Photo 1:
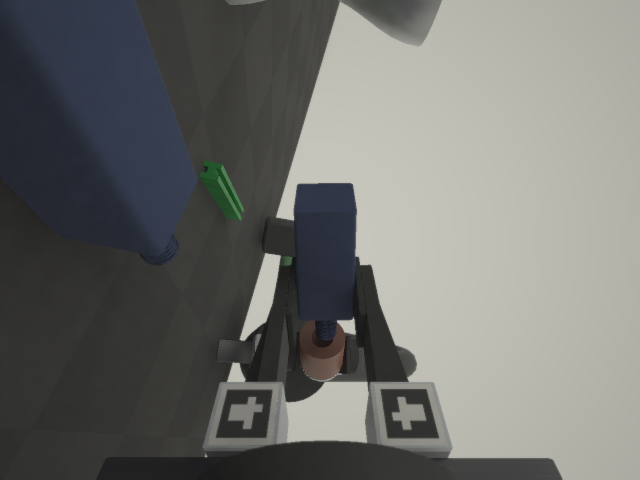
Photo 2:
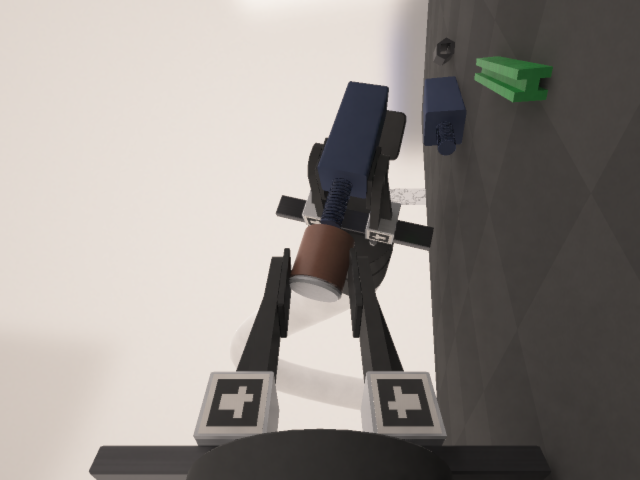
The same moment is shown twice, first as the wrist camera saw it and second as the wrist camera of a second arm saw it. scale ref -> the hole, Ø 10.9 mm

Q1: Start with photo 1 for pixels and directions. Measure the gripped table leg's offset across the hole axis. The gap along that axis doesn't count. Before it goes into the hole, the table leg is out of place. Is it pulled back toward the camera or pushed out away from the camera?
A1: Pulled back
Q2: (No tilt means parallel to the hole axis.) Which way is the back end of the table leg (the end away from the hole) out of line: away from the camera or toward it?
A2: Away from the camera
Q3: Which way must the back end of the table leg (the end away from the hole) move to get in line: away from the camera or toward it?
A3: Toward it
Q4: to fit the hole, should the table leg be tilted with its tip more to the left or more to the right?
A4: left
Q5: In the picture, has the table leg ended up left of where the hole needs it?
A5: No
